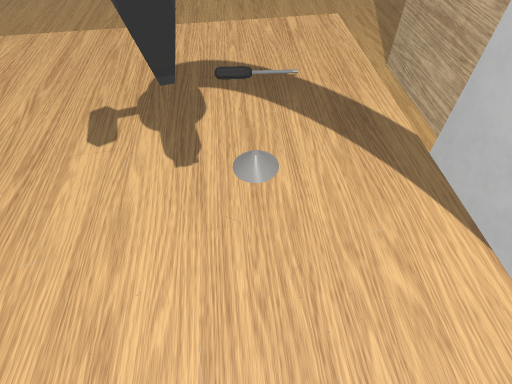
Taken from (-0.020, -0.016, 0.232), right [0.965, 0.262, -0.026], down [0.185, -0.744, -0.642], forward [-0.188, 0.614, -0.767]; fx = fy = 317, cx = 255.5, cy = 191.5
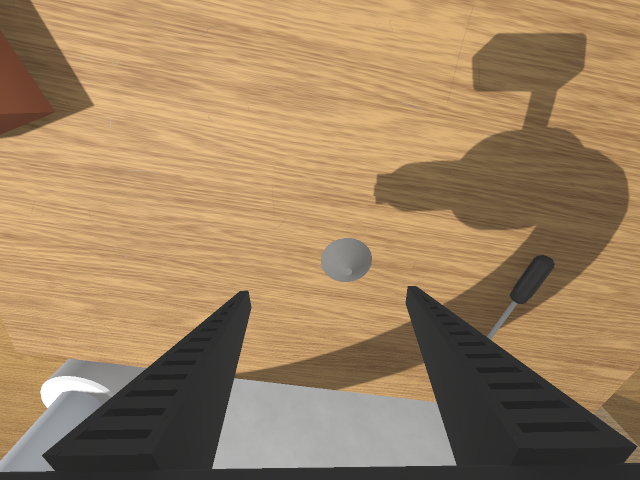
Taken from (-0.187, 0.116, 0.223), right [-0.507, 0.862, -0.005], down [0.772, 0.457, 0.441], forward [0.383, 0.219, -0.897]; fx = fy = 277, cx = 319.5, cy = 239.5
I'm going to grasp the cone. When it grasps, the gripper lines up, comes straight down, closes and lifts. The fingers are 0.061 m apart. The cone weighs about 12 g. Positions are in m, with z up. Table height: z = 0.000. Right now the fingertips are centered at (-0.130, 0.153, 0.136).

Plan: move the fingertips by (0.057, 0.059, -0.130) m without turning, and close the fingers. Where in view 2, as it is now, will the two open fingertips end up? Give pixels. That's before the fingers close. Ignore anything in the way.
(314, 279) and (380, 277)

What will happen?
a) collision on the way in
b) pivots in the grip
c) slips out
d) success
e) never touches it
c

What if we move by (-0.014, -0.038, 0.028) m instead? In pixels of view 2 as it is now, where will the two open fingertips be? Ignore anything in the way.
(105, 270) and (349, 262)

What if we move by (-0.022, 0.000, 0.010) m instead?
(270, 272) and (457, 267)

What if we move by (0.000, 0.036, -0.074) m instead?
(326, 250) and (419, 247)

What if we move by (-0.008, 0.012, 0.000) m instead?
(286, 298) and (443, 294)

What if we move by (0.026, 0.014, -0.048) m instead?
(273, 288) and (376, 285)

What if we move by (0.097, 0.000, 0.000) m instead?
(174, 426) and (289, 424)

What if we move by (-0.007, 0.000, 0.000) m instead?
(257, 285) and (418, 281)
